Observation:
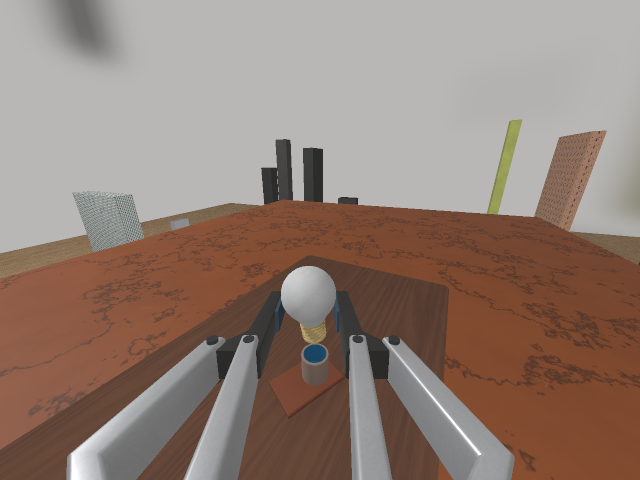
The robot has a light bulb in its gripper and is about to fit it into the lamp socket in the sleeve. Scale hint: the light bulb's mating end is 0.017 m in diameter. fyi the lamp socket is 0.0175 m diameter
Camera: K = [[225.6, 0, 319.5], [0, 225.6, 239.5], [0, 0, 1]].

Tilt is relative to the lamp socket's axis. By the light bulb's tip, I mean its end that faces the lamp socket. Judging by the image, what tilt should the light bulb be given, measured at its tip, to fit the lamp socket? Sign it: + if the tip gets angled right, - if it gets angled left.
-4.7°

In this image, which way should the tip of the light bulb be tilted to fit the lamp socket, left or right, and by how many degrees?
Left, 4.7 degrees

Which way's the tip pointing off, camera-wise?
Away from the camera.

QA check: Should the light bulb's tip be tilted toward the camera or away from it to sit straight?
The tip should be tilted 11.0° toward the camera.

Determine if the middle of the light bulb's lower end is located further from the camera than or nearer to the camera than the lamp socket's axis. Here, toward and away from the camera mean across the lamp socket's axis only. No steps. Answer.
Nearer

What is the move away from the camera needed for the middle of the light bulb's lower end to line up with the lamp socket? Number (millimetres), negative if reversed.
7.0

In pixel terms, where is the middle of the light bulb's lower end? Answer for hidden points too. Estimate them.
(314, 333)

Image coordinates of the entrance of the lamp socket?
(315, 353)

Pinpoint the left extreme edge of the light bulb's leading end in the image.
(303, 334)

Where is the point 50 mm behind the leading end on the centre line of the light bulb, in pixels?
(306, 277)

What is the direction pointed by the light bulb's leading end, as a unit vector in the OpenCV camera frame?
[0.08, 0.86, 0.50]

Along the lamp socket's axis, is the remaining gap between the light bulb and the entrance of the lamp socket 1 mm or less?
No

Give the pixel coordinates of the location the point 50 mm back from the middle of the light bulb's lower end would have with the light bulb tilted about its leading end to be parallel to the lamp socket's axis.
(313, 268)

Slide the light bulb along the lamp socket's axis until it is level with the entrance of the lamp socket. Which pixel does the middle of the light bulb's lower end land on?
(314, 361)

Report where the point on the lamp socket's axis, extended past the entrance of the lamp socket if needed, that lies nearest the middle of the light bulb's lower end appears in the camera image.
(314, 326)
